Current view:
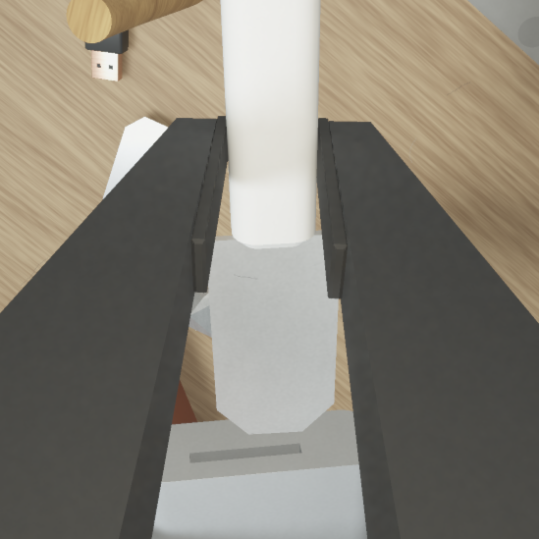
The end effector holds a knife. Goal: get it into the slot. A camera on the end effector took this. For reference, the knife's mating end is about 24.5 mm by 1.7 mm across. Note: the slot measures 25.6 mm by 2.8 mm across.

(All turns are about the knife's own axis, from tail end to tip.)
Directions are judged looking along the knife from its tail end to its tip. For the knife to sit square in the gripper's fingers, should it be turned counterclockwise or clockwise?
Clockwise
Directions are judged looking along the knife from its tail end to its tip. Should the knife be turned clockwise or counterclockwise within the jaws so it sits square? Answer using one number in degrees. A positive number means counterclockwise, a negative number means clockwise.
-7
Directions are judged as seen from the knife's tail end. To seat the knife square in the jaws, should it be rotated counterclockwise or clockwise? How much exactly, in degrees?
Clockwise, 7°
